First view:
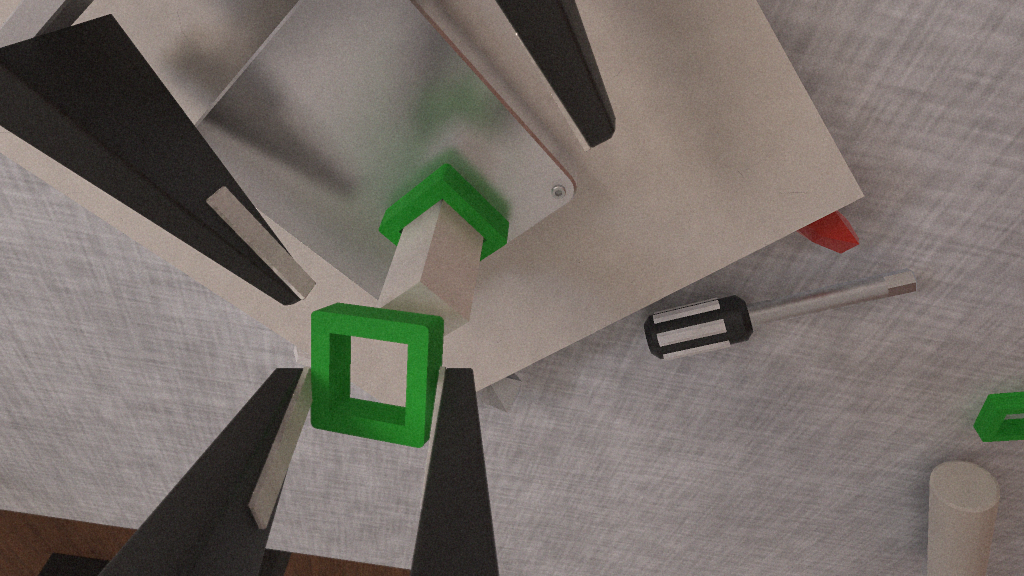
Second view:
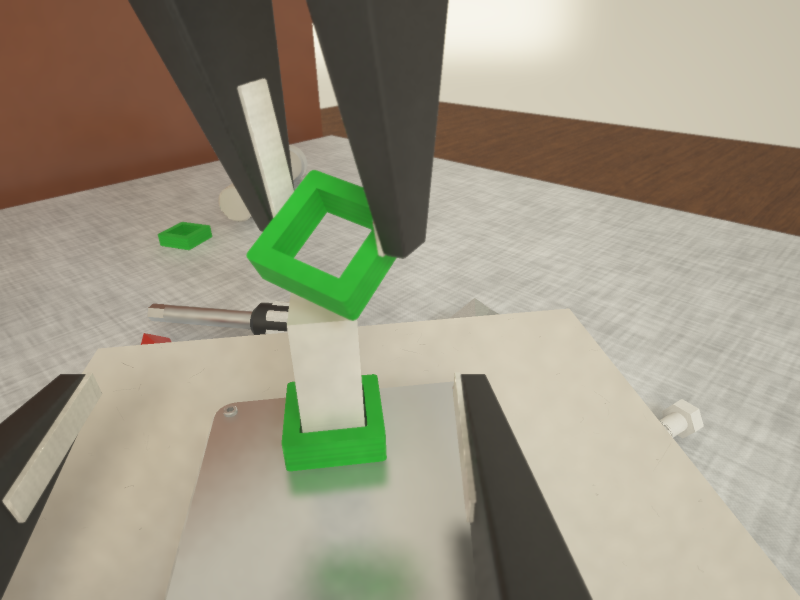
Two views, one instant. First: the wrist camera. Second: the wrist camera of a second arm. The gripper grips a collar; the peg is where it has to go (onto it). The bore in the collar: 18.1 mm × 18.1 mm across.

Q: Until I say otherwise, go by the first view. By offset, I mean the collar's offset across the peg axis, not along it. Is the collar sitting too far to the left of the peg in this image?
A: Yes

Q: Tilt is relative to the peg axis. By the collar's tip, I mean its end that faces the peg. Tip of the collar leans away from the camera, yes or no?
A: Yes

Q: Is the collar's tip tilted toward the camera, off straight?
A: No.

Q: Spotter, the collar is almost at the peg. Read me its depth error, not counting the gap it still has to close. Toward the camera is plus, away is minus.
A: -2.9 mm

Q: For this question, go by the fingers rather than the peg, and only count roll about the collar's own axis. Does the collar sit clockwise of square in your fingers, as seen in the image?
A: Yes

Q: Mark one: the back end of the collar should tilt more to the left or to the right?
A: right
